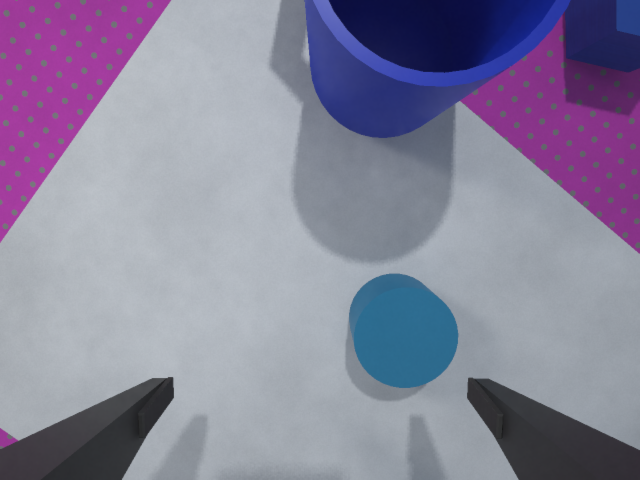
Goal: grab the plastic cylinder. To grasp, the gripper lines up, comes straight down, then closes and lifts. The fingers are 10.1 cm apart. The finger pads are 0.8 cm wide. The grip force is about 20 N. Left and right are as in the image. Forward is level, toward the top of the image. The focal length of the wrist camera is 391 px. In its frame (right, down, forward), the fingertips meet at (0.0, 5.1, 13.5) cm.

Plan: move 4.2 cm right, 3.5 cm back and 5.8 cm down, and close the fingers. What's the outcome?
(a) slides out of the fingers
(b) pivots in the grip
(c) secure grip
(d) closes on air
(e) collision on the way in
d
